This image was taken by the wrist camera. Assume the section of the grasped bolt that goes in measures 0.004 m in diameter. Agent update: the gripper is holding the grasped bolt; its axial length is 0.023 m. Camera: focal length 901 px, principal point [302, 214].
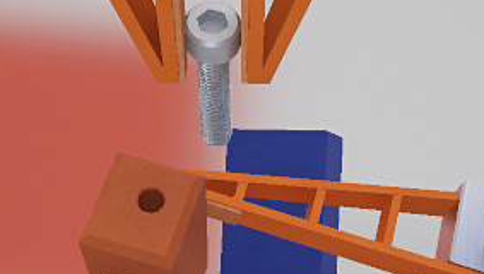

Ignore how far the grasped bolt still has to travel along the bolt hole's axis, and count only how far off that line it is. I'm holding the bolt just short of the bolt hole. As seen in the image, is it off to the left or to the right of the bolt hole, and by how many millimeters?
To the right, 10 mm
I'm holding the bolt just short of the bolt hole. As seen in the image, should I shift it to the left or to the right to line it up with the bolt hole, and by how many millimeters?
To the left, 10 mm
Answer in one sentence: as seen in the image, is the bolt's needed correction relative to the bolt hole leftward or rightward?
Its needed correction is leftward.
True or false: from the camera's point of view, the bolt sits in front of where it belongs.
True
